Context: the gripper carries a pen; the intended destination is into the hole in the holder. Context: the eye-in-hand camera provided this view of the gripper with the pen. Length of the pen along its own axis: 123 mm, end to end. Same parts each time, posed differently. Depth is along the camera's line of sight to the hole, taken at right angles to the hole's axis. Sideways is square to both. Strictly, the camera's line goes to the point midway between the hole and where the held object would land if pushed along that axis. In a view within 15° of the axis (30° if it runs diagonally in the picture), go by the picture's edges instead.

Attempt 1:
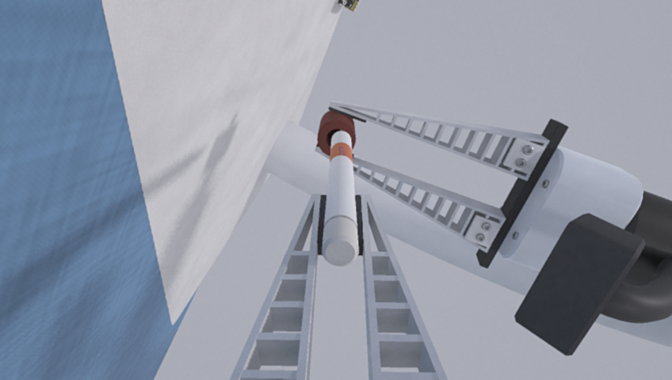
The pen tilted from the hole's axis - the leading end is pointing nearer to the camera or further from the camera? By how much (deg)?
0 degrees
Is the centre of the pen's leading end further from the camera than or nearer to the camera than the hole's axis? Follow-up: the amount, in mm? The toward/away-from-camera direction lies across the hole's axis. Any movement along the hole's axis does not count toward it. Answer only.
nearer, 7.2 mm
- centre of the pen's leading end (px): [341, 130]
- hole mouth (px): [336, 139]
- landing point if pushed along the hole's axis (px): [341, 127]

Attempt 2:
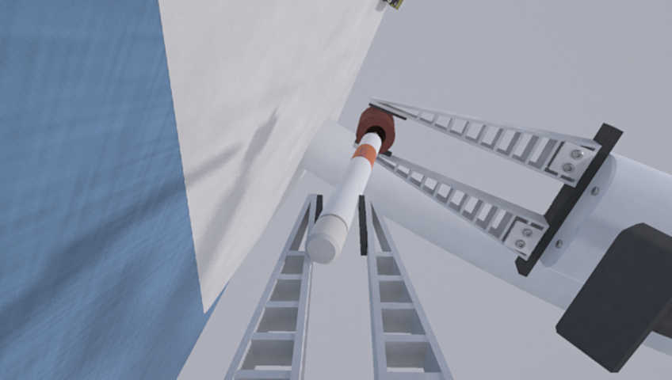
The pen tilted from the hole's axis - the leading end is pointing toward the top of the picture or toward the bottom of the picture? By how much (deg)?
0 degrees
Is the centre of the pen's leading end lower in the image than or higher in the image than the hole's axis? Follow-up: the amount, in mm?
higher, 3.8 mm
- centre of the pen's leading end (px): [375, 133]
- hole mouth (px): [375, 135]
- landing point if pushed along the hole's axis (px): [376, 129]

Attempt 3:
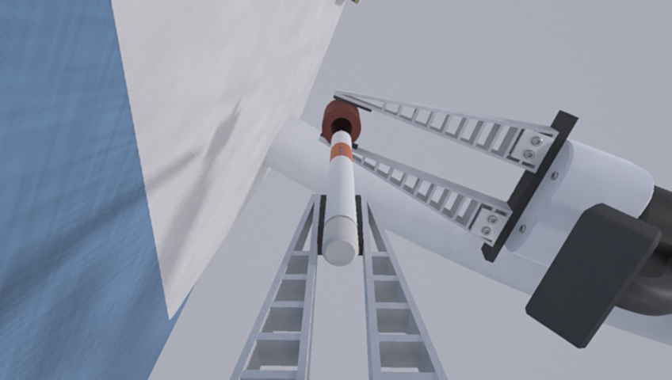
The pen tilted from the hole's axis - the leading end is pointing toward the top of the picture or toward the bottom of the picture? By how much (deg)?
0 degrees
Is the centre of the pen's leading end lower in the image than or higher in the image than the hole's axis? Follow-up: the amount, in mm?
0.0 mm
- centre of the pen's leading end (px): [341, 130]
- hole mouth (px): [341, 128]
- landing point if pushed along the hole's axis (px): [341, 128]

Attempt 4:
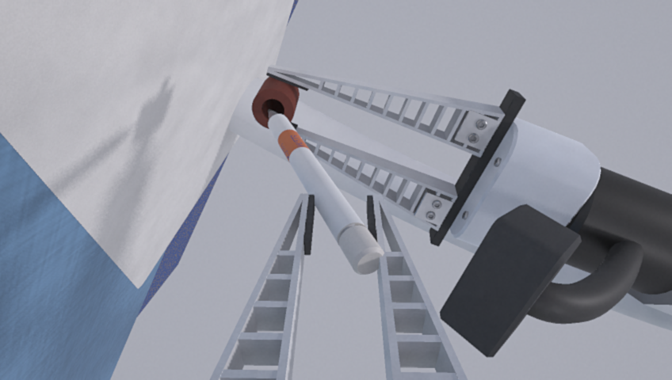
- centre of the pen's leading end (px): [269, 110]
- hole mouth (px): [273, 110]
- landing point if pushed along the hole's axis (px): [269, 109]

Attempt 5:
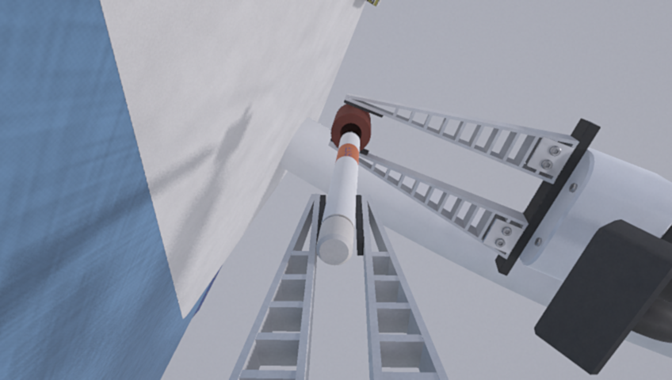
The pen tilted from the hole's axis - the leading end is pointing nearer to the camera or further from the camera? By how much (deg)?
0 degrees
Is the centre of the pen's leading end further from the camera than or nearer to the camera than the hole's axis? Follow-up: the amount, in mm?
nearer, 0.8 mm
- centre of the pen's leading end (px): [351, 132]
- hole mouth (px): [350, 133]
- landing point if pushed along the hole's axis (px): [351, 132]

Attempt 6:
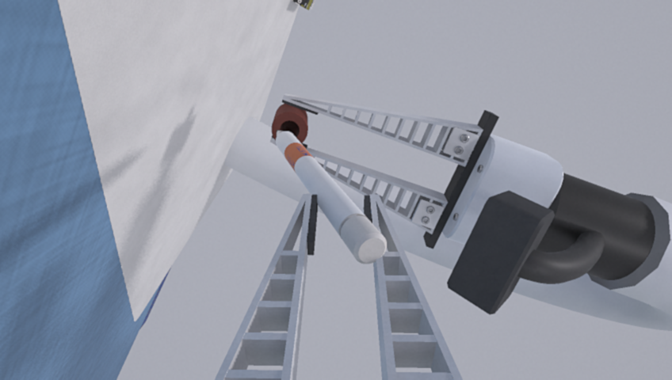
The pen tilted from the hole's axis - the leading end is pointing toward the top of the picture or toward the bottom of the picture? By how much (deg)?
up, 1 degree
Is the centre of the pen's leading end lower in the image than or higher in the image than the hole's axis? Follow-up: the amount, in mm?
higher, 7.5 mm
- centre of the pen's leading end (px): [277, 130]
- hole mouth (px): [289, 130]
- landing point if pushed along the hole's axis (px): [280, 117]

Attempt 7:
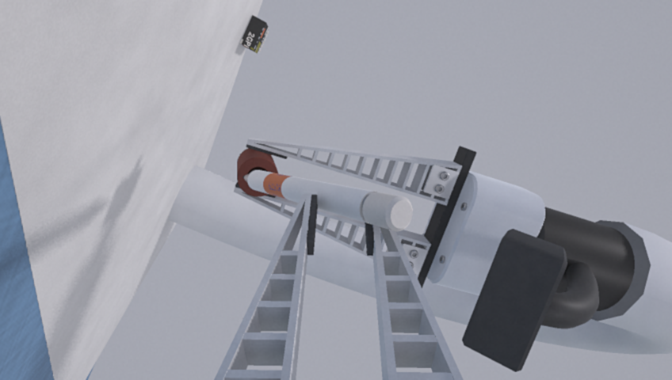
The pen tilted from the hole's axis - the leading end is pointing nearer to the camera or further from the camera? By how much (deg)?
further, 8 degrees
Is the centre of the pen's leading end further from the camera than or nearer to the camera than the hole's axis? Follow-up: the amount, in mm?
nearer, 1.9 mm
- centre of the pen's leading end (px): [243, 176]
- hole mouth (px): [258, 177]
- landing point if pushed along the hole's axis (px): [243, 175]

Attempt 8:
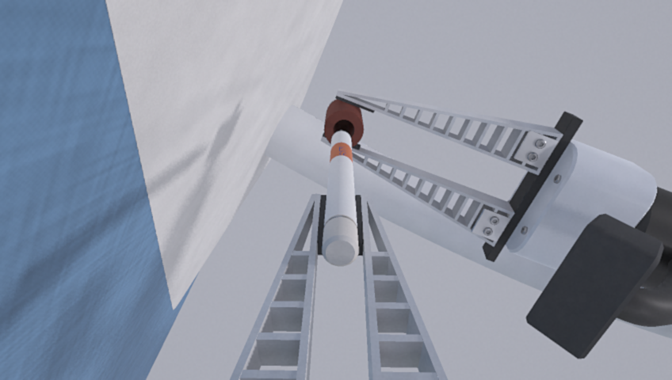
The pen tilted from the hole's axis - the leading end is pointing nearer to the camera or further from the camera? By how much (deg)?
further, 3 degrees
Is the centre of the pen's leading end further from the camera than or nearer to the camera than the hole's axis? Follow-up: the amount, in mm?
nearer, 0.7 mm
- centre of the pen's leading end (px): [341, 130]
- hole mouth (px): [343, 130]
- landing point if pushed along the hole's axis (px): [341, 128]
